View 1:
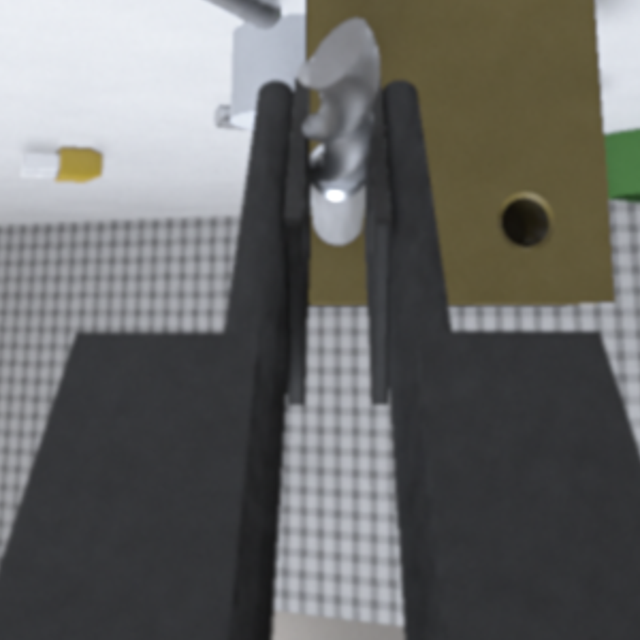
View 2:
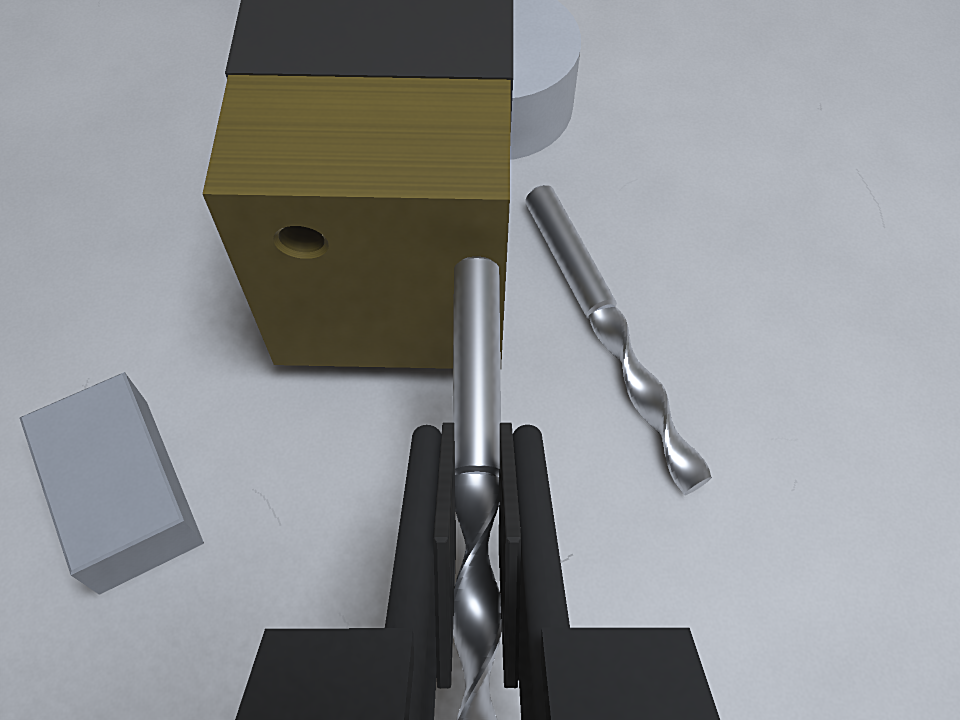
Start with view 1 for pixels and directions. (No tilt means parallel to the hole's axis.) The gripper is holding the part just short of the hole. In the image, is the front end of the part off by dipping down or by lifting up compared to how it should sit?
down
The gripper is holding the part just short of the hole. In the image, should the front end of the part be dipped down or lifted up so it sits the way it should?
up
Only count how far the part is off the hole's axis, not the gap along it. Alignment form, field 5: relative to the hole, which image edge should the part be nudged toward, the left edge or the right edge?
Right edge
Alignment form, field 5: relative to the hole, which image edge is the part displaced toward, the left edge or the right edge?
Left edge
